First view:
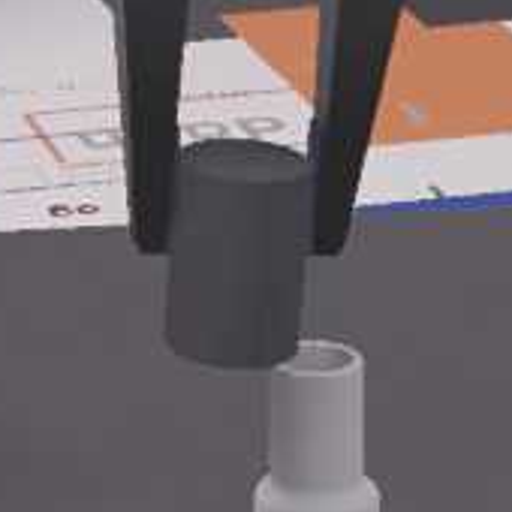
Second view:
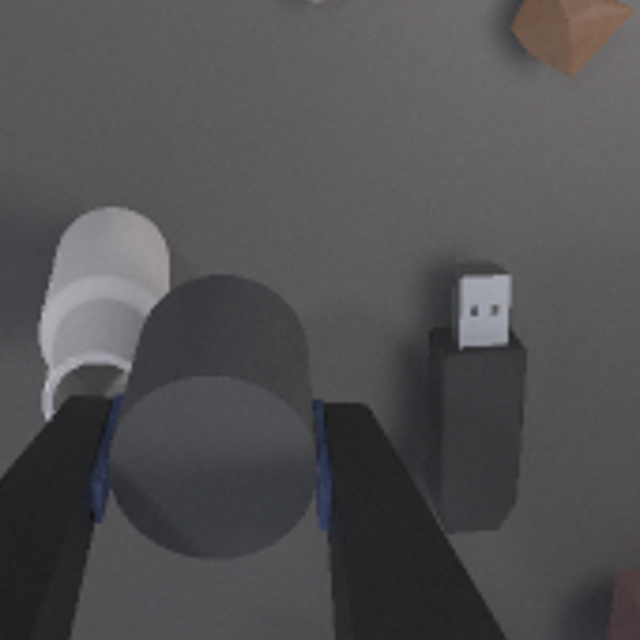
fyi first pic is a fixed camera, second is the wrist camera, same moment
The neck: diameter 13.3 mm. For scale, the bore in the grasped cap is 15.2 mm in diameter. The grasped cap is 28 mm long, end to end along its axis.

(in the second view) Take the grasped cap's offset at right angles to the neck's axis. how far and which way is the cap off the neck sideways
14 mm right

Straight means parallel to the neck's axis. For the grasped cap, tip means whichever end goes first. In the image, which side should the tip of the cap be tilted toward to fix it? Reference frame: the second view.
Left

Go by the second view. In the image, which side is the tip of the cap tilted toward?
Right

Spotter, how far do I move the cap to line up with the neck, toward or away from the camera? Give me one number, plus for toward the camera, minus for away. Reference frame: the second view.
-9 mm
